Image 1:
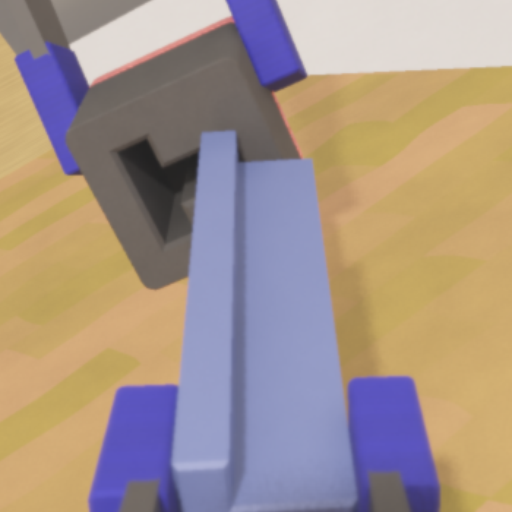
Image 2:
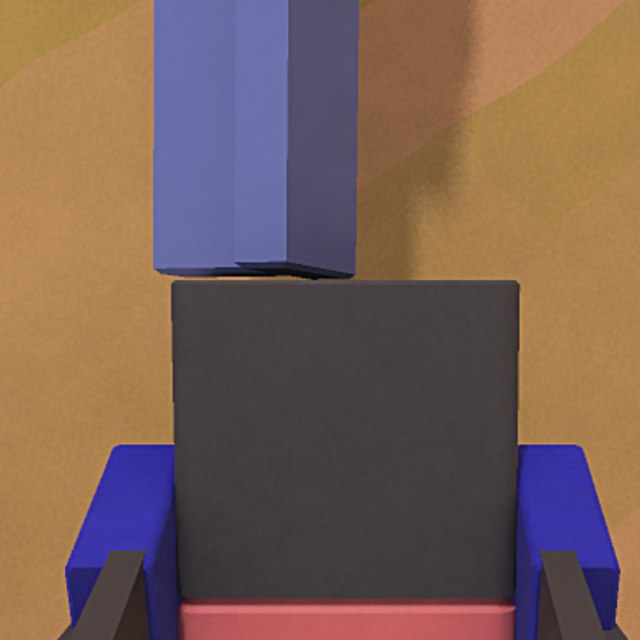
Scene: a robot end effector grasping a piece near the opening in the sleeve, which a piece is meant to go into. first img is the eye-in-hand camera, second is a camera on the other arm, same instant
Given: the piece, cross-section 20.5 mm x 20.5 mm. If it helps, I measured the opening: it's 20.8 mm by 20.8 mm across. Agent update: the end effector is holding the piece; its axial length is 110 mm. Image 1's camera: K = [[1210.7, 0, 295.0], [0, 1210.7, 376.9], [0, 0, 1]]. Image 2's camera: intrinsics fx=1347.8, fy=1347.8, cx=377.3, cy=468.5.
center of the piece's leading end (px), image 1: (259, 179)
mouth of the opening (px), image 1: (188, 179)
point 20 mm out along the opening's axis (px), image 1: (182, 214)
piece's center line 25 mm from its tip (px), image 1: (261, 232)
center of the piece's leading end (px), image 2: (244, 274)
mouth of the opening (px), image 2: (348, 281)
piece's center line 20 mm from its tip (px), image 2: (245, 105)
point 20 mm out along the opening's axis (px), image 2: (348, 104)
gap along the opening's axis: 0.8 mm
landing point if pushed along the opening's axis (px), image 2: (244, 281)
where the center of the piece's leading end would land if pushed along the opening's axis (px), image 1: (259, 178)
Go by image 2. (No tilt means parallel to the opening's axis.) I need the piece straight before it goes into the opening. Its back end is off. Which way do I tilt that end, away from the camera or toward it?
Toward the camera.
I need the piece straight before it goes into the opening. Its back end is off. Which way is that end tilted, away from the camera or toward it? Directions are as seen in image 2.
Away from the camera.
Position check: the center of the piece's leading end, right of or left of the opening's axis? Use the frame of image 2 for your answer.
left
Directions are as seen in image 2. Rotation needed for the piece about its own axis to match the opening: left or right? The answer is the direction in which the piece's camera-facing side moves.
right
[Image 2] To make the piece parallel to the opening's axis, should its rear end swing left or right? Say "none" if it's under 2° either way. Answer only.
none
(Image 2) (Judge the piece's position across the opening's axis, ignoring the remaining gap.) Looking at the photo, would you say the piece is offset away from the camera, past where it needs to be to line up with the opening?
Yes
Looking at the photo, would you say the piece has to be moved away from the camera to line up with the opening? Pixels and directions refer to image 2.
No
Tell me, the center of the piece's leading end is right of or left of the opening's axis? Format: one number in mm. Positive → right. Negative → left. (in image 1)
13.6
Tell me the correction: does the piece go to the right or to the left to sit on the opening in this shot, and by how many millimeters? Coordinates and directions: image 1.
To the left, 13.6 millimeters
